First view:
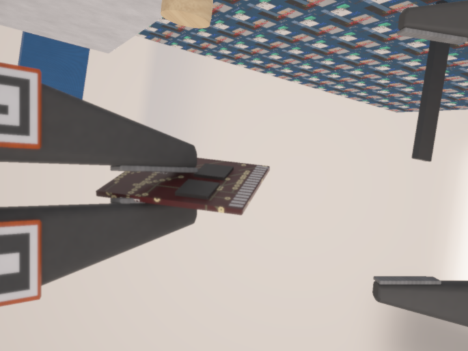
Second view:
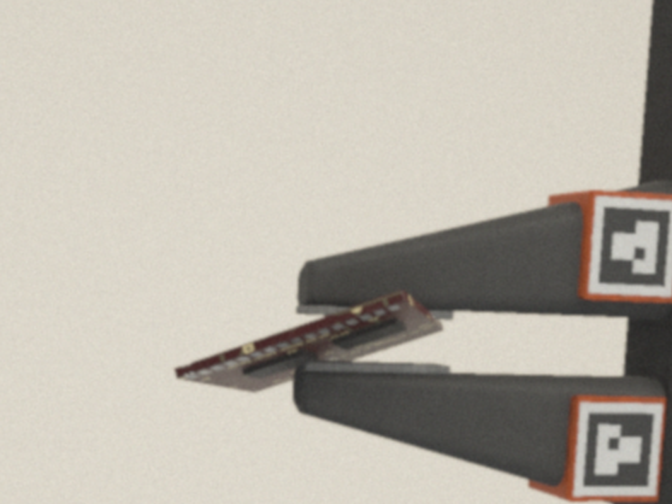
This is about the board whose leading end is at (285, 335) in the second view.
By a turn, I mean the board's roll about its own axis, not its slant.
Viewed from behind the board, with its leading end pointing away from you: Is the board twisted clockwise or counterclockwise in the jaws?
clockwise
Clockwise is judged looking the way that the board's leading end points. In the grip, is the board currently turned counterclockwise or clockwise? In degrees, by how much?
21.5° clockwise
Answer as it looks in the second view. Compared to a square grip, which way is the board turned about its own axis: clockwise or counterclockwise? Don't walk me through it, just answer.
counterclockwise
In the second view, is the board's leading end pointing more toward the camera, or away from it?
toward
